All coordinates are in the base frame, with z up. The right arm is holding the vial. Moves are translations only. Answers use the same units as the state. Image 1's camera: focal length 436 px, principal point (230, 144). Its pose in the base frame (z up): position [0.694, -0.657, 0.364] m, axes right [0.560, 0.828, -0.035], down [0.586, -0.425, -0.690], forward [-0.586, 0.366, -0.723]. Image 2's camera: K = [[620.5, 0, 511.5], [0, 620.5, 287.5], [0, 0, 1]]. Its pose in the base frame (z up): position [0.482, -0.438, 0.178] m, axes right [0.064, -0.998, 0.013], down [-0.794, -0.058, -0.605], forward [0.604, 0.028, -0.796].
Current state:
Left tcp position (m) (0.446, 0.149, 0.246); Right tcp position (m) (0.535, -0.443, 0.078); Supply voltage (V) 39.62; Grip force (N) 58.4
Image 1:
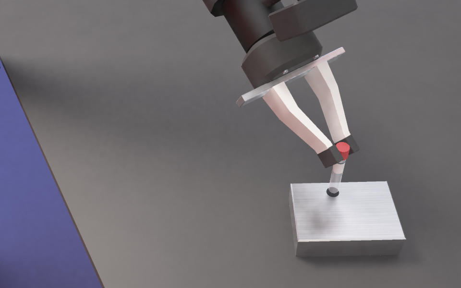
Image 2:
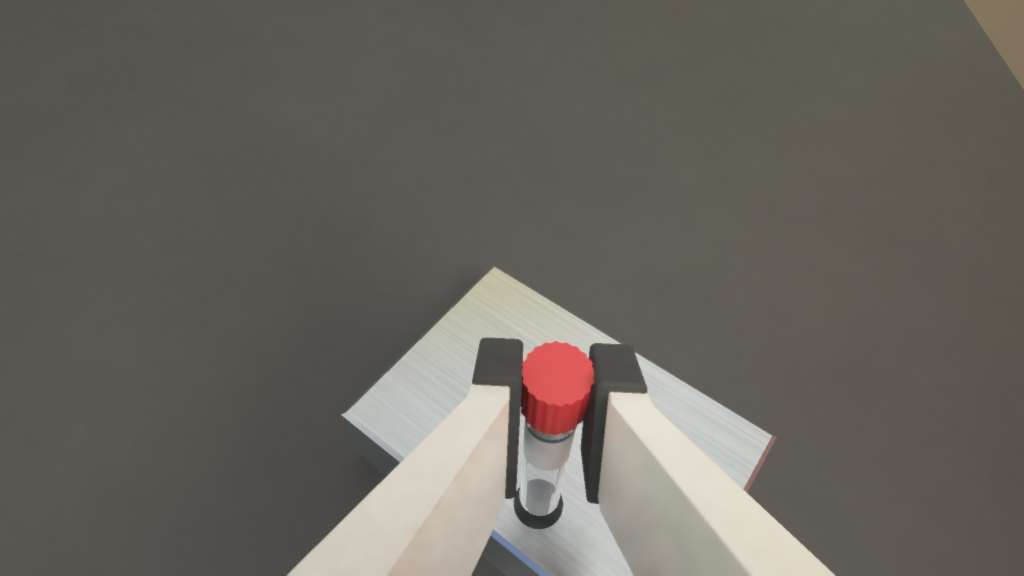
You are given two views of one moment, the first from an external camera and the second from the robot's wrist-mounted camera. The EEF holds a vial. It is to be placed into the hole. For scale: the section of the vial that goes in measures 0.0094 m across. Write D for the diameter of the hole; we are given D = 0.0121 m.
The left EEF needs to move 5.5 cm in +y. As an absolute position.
(0.446, 0.204, 0.246)
